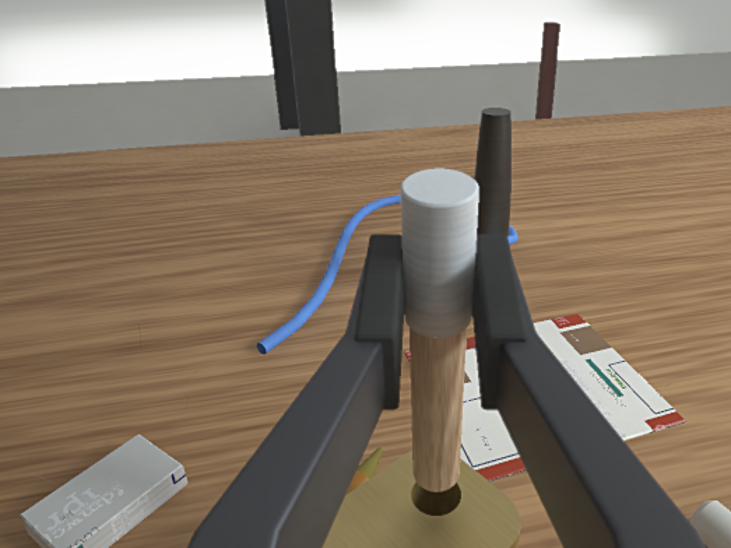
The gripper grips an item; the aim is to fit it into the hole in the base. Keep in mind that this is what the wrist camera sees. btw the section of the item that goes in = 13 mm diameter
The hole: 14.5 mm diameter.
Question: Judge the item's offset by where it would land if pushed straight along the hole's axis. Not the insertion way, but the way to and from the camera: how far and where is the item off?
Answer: 0.9 mm too close to the camera

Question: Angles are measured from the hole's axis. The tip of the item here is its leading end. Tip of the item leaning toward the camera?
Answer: No
